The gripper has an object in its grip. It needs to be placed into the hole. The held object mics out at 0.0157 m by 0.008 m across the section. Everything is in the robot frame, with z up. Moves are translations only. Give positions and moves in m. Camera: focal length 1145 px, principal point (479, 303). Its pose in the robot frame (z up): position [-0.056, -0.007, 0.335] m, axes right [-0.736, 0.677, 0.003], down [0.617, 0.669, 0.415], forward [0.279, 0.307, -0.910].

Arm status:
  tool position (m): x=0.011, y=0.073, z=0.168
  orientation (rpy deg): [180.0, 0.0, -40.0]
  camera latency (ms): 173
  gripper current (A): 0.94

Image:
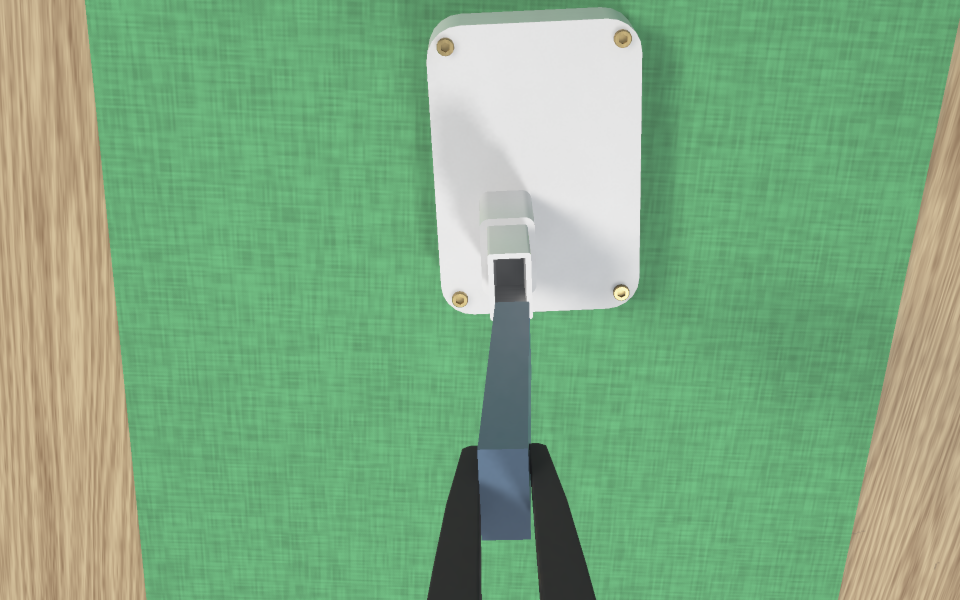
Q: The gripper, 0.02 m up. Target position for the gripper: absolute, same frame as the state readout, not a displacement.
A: x=0.011, y=0.073, z=0.188
